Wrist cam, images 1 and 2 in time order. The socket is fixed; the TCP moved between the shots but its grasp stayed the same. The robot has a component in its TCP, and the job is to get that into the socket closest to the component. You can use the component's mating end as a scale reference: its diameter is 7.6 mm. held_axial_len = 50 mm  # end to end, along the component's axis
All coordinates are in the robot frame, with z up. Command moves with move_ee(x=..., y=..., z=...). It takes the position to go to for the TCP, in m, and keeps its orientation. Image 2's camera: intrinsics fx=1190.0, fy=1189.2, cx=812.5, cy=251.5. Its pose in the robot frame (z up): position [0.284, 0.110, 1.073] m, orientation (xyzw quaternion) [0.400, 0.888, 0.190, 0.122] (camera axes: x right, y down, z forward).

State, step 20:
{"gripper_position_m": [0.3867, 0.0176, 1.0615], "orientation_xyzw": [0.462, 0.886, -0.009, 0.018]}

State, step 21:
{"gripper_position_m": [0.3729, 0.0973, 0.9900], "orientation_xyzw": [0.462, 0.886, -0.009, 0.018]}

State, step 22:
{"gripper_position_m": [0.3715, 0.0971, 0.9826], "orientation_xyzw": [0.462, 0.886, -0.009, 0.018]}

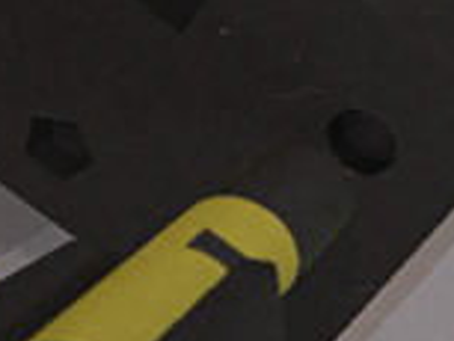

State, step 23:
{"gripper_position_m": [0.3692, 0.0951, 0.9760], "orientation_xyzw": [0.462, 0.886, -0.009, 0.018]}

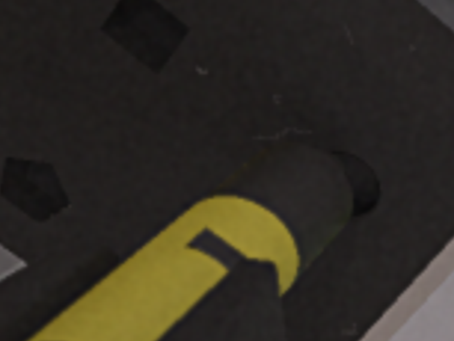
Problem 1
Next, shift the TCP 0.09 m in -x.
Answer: move_ee(x=0.2792, y=0.0951, z=0.9760)

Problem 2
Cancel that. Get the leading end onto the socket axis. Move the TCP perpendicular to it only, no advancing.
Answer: move_ee(x=0.3717, y=0.0977, z=0.9760)
